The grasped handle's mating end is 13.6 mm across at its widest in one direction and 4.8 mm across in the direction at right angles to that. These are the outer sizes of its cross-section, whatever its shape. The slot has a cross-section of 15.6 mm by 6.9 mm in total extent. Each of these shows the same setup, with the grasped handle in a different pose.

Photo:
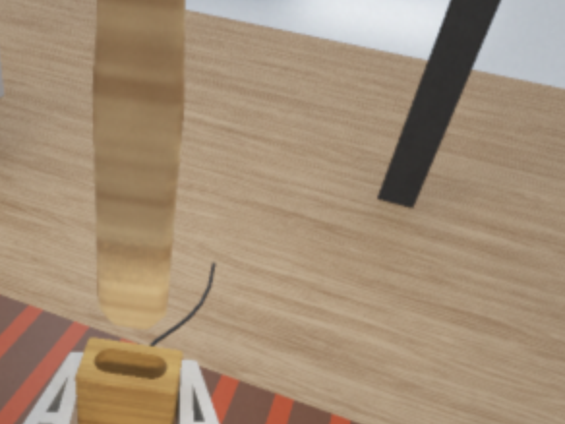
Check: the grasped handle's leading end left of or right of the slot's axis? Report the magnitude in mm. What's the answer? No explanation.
0.0 mm

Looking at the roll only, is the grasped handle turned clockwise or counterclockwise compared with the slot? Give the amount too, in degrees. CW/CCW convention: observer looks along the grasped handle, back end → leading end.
0°

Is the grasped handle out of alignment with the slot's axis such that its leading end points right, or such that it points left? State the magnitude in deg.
0°

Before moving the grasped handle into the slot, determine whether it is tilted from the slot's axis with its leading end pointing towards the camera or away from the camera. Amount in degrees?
0°
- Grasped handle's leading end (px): [131, 322]
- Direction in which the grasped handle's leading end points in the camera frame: [-0.09, 0.77, 0.64]

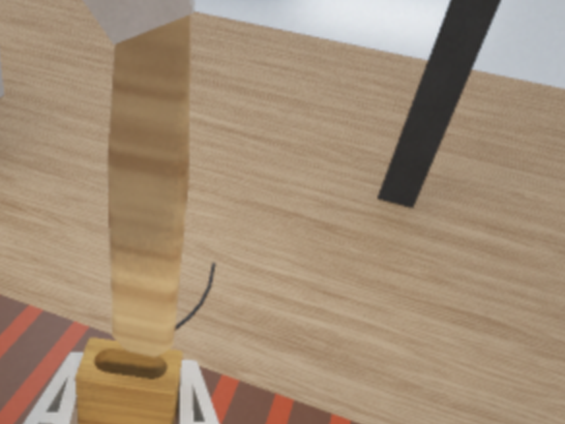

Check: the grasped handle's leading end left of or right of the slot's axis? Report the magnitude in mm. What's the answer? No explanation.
Right, 2.4 mm

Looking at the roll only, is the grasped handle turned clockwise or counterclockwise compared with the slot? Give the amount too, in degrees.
Clockwise, 5°

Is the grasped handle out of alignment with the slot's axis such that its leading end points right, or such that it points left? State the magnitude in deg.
Right, 1°

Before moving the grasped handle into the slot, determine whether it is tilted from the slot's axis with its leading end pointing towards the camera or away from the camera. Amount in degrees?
Away, 3°
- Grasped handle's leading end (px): [142, 349]
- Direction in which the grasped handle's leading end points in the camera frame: [-0.08, 0.73, 0.68]

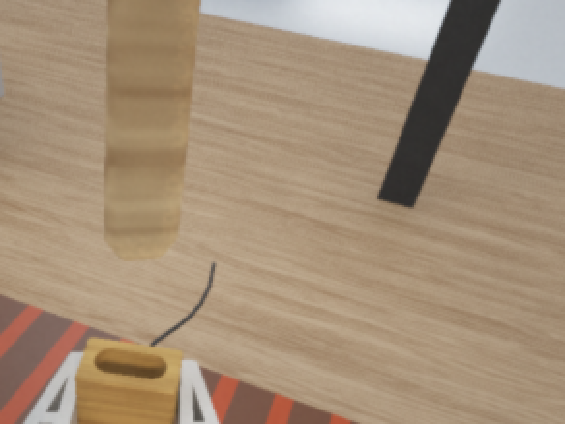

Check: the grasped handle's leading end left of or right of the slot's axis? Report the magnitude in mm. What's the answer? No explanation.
Right, 1.2 mm

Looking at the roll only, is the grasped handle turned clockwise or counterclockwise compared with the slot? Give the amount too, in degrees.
Counterclockwise, 23°

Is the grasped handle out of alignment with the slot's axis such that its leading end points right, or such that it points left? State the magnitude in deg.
Left, 1°

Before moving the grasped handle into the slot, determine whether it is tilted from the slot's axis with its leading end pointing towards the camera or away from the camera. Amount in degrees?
Towards, 8°
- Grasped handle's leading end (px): [140, 256]
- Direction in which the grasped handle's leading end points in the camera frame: [-0.09, 0.85, 0.53]

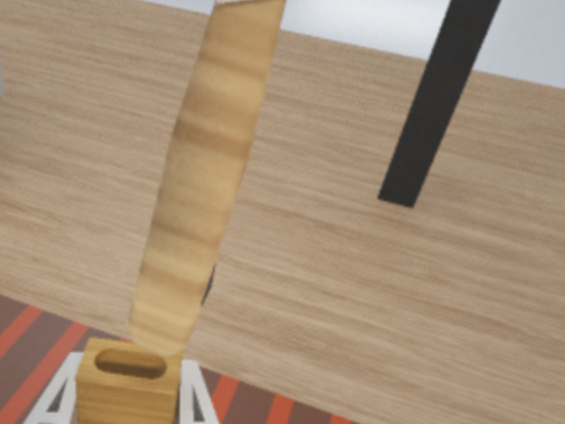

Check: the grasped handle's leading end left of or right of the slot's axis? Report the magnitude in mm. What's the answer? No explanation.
Right, 4.6 mm

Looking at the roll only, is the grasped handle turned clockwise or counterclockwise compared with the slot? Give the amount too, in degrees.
Clockwise, 10°

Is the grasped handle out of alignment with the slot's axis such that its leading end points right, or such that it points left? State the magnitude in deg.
Left, 9°

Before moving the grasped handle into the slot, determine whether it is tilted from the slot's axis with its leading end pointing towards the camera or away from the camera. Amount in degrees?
Towards, 5°
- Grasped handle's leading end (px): [153, 347]
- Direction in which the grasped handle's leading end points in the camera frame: [-0.24, 0.80, 0.55]

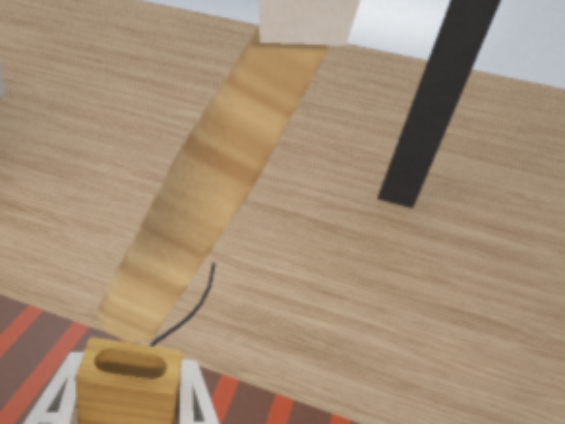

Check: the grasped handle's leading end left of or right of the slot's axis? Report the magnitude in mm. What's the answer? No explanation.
Left, 2.5 mm

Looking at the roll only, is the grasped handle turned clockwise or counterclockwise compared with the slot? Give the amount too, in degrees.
Clockwise, 1°

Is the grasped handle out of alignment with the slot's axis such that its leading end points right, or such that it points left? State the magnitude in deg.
Left, 20°

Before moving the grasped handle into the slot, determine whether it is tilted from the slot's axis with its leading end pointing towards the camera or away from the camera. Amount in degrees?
Away, 5°
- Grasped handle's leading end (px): [119, 332]
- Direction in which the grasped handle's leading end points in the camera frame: [-0.43, 0.65, 0.62]
